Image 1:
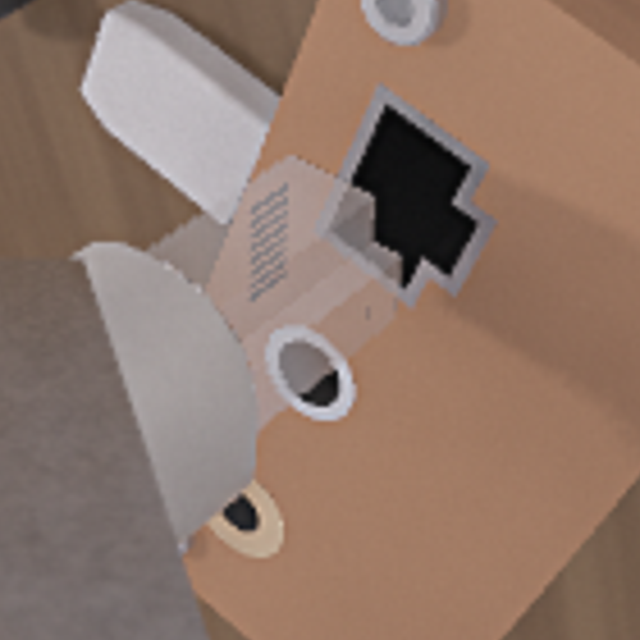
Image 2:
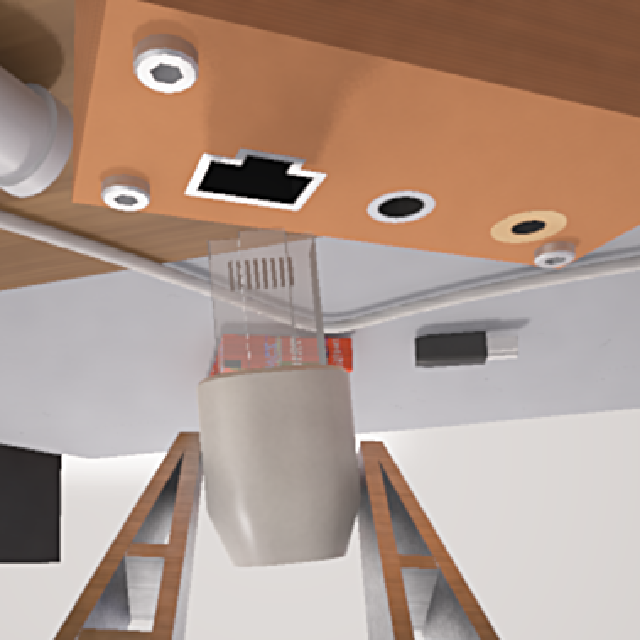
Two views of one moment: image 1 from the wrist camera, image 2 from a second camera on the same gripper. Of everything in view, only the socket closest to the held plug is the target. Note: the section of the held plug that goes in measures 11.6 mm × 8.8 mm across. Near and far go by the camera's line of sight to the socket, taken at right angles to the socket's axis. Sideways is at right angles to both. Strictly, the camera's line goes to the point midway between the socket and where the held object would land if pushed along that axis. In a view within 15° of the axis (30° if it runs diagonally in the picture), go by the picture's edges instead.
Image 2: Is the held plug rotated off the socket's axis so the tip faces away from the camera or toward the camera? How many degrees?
toward, 5°
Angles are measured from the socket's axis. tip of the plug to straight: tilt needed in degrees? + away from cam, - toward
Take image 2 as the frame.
+5°
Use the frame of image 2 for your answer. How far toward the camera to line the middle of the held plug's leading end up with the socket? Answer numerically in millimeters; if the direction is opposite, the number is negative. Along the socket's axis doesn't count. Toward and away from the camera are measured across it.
+0.5
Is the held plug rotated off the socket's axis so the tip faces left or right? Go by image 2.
left
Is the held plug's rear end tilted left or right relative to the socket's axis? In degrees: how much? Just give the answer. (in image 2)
right, 4°
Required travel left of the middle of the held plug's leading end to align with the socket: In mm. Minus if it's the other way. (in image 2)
+0.5
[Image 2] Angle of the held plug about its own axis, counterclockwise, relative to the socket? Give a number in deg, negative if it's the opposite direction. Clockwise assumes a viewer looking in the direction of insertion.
+17
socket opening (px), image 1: [397, 199]
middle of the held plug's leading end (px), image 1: [331, 248]
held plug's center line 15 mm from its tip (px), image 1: [167, 369]
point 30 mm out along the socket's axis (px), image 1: [99, 432]
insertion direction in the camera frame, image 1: [0.68, -0.51, 0.53]
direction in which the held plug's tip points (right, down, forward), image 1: [0.73, -0.52, 0.43]
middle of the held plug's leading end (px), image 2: [259, 245]
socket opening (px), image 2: [254, 183]
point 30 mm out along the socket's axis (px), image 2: [259, 446]
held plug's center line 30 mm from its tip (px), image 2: [284, 512]
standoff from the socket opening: 7.1 mm
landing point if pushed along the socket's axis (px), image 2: [258, 186]
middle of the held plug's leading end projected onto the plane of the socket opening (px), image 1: [390, 202]
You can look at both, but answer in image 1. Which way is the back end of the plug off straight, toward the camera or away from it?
Away from the camera, by 6°.
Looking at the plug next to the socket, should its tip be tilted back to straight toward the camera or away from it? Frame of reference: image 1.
Its tip should be tilted back away from the camera.
